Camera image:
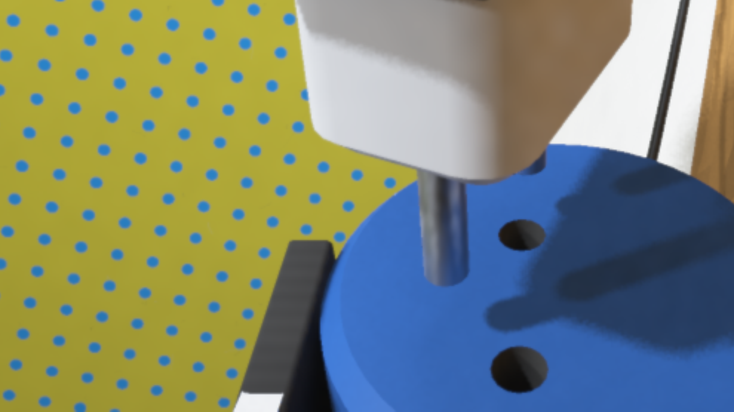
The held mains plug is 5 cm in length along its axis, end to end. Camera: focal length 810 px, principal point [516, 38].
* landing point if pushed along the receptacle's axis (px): [492, 269]
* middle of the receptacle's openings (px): [520, 295]
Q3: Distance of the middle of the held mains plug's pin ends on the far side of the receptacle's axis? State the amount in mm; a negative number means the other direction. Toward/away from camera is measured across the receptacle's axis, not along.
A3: 3.9
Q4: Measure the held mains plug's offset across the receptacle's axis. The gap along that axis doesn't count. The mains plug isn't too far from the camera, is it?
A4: Yes, it is.
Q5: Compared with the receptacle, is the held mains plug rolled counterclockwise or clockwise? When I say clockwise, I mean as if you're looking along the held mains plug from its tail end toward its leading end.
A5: clockwise
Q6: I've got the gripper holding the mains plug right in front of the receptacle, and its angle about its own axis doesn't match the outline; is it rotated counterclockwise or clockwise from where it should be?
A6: It's rotated 23° clockwise from where it should be.
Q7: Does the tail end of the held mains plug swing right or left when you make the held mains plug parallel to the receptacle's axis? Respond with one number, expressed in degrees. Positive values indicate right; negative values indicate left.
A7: 0
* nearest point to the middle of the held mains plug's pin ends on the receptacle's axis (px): [520, 240]
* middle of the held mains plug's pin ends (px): [490, 215]
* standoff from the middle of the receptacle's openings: 7.5 mm
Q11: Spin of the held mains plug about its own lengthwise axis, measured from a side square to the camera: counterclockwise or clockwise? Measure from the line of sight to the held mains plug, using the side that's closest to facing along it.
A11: clockwise
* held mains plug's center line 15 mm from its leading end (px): [487, 93]
